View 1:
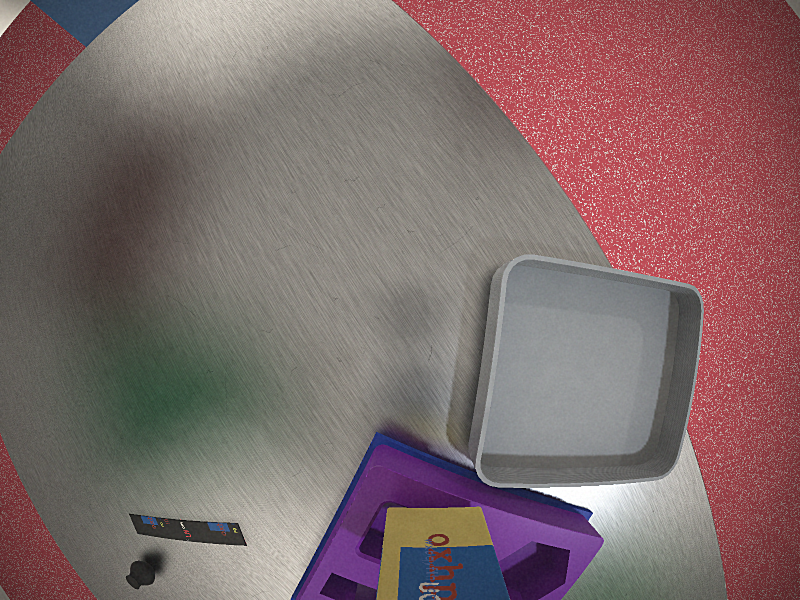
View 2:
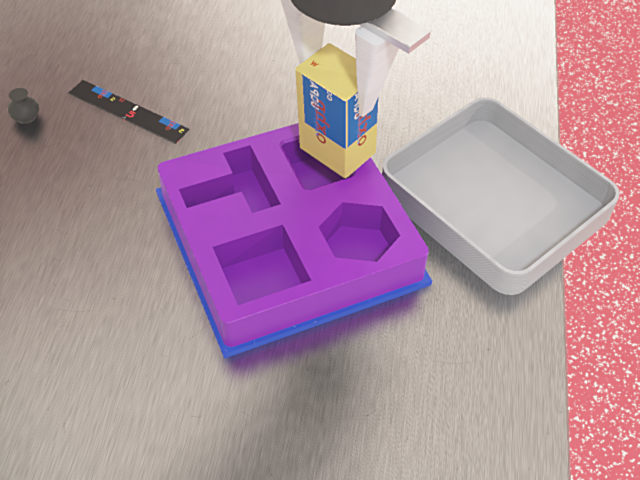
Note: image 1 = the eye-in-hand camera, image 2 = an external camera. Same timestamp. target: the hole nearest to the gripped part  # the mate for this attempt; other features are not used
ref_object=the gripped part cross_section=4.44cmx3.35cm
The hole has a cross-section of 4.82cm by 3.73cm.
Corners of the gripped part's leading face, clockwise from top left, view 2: [299, 147], [330, 122], [376, 151], [345, 178]
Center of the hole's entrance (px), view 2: [317, 158]
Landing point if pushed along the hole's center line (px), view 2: [337, 155]

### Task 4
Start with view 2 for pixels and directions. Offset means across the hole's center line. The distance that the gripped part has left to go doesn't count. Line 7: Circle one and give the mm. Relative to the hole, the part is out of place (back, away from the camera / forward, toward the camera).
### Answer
Back, away from the camera, 3 mm

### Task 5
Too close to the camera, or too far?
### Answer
Too far.
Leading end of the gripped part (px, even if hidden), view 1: [433, 534]

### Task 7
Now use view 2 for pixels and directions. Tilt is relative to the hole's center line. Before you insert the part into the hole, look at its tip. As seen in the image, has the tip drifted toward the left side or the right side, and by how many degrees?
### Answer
The right side, 2 degrees

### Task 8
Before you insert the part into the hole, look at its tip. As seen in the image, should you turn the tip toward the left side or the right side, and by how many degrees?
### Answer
The left side, 2 degrees
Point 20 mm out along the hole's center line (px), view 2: [317, 138]
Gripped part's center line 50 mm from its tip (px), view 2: [337, 98]
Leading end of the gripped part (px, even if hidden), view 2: [337, 149]
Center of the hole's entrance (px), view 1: [413, 545]
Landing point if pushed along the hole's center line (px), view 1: [432, 527]
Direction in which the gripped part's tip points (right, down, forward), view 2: [0.02, 0.59, 0.81]
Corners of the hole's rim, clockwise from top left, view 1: [385, 502], [472, 533], [438, 581], [356, 552]
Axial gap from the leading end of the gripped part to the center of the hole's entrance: 0.6 cm
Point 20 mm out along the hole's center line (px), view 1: [414, 568]
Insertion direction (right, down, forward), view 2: [-0.02, 0.61, 0.79]
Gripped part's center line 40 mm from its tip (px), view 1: [437, 590]

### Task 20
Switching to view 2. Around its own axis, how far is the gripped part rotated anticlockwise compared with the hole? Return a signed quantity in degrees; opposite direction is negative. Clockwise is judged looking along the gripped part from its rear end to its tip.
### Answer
24

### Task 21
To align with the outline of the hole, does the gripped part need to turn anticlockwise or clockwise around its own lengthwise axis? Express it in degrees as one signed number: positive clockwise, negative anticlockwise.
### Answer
24

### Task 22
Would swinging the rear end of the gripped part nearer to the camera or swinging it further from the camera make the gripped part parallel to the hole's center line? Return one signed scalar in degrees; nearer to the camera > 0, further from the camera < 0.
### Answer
-2

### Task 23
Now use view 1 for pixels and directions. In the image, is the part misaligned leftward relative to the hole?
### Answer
No

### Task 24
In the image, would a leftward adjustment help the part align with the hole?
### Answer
Yes
